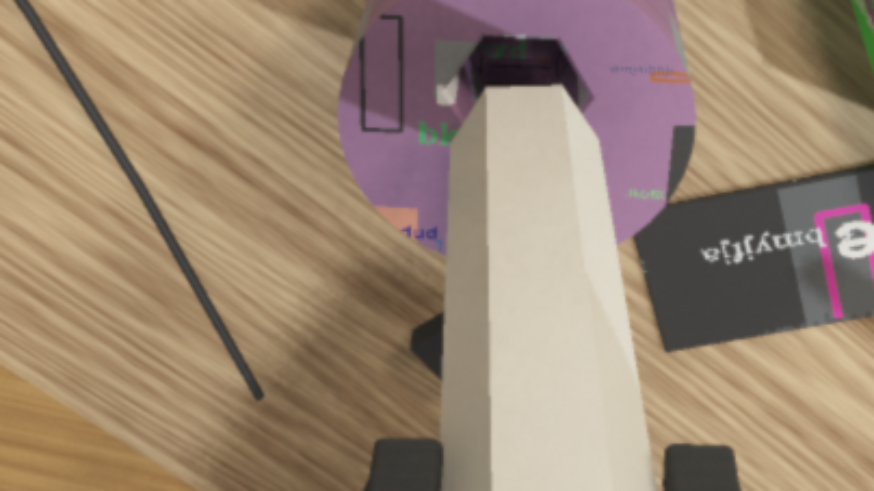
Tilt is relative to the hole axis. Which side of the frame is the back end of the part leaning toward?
Right

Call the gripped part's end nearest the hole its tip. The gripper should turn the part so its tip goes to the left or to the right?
So the tip goes to the right.

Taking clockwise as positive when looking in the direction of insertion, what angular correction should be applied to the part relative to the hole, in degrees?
3°

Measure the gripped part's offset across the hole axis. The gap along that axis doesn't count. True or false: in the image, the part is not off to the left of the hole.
True

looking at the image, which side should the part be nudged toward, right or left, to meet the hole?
left

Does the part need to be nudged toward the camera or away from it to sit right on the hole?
Toward it
